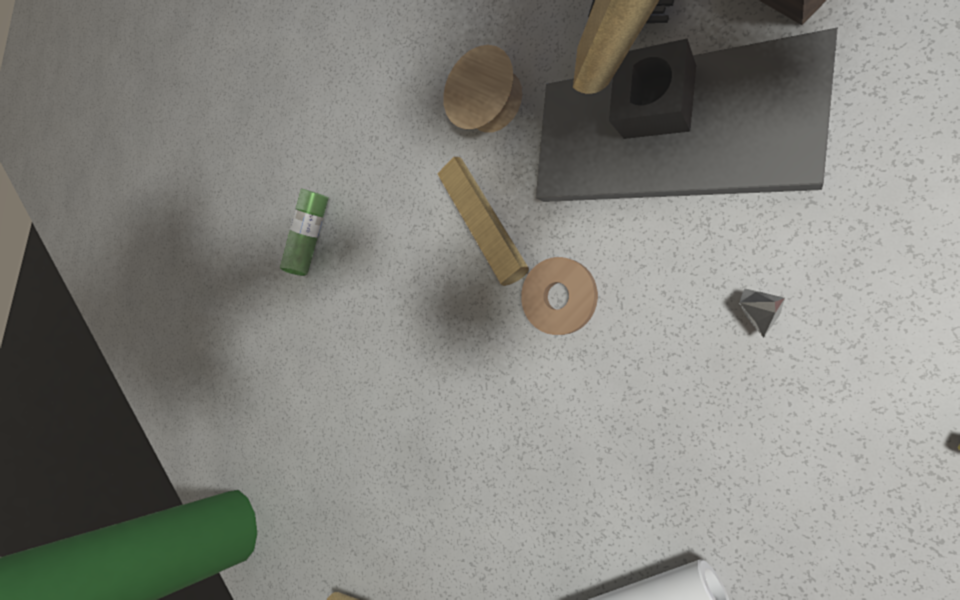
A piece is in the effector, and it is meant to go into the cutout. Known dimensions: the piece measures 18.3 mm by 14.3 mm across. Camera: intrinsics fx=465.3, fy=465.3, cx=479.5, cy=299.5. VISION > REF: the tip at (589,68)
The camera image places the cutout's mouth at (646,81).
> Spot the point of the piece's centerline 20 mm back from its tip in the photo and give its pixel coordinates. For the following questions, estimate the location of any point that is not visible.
(603,39)
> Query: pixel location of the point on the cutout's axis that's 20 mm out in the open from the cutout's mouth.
(634,58)
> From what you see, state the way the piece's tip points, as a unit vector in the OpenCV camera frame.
[0.01, -0.02, 1.00]
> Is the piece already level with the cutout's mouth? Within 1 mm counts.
No
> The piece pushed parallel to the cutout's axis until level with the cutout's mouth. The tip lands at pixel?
(620,111)
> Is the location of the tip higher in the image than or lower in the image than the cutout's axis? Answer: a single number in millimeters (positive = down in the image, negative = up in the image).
10.6
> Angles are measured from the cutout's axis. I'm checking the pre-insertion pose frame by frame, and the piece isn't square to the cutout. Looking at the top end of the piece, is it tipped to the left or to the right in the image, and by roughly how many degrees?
To the right, about 32°
